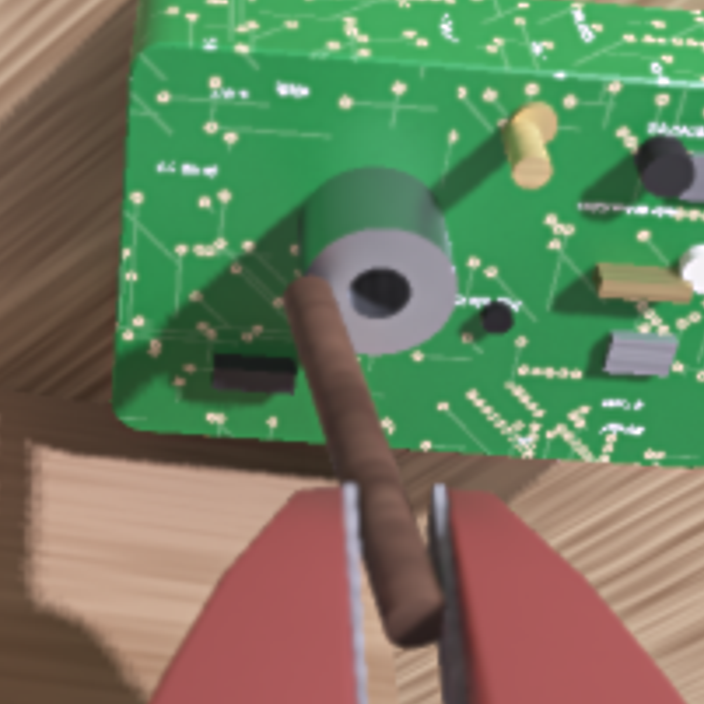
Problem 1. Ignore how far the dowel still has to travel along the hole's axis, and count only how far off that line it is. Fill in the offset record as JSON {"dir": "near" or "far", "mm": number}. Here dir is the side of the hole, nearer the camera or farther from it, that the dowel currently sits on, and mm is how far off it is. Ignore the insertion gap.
{"dir": "near", "mm": 2}
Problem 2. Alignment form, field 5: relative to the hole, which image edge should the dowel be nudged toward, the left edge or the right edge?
Right edge
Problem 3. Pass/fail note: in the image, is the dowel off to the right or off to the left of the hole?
Off to the left
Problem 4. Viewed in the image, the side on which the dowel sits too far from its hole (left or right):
Left
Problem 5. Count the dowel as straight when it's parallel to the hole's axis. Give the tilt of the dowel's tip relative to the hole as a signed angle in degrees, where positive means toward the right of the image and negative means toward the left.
-8.6°
